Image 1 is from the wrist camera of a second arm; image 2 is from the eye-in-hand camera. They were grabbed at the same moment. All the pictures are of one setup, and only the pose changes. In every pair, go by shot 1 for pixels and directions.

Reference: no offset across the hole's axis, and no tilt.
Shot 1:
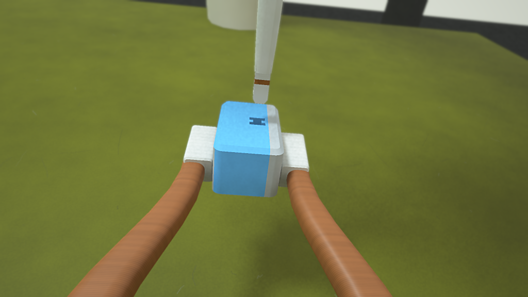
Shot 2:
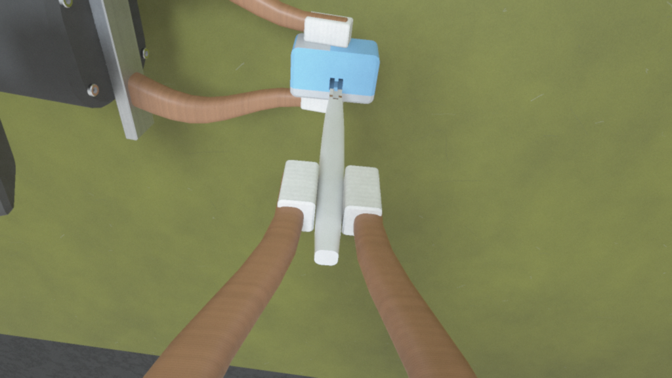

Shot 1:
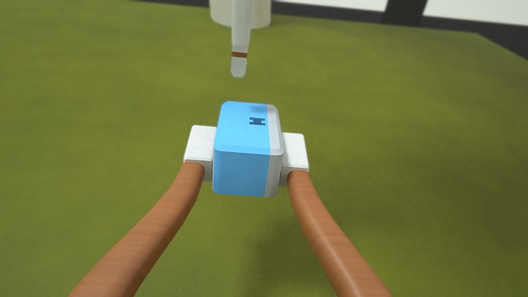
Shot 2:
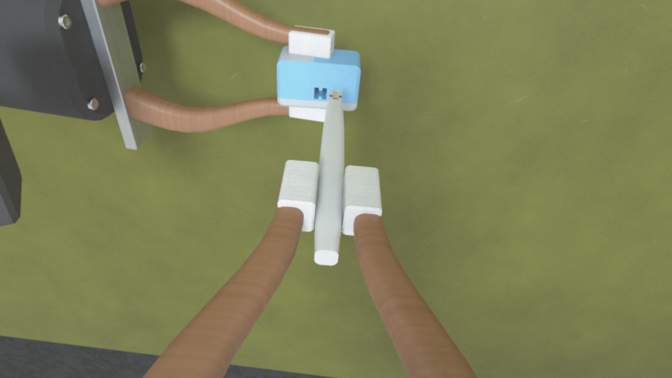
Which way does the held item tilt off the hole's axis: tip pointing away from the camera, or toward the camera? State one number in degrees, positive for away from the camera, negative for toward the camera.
0
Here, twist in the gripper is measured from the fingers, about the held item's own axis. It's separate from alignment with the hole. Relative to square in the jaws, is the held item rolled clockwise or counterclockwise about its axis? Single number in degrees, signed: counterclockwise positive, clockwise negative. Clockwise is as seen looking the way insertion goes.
0
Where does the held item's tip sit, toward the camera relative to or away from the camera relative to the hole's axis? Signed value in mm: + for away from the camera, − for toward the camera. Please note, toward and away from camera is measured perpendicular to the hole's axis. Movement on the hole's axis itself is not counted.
5.8
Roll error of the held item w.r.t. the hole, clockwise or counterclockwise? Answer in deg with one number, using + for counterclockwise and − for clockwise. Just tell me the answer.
-2
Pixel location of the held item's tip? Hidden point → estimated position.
x=238, y=75
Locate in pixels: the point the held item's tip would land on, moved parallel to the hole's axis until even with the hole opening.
x=235, y=111

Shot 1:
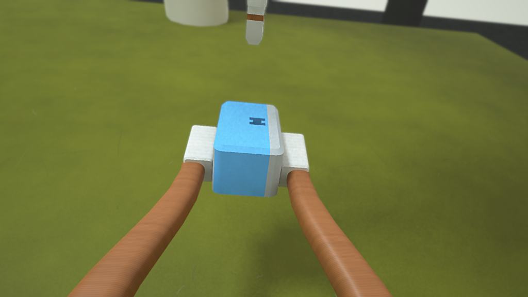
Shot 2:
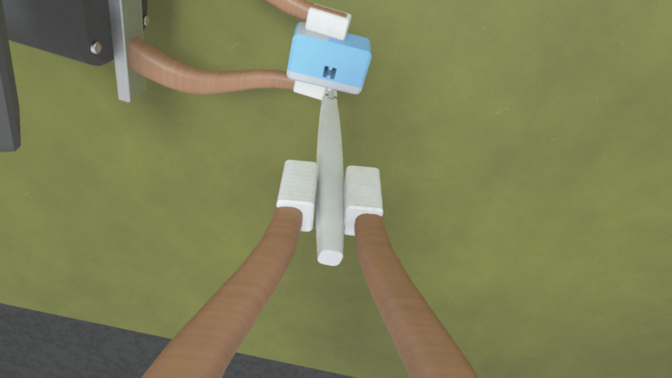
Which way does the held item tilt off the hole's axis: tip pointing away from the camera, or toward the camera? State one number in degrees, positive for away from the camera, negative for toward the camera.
-2
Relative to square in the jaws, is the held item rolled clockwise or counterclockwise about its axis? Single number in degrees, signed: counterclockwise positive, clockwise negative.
-14
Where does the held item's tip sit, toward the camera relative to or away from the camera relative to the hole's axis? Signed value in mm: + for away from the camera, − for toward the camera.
-0.2
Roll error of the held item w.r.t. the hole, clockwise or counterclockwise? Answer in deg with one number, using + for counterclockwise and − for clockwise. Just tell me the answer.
-6
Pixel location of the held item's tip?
x=253, y=43
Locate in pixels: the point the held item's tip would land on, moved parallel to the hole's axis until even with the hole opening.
x=246, y=120
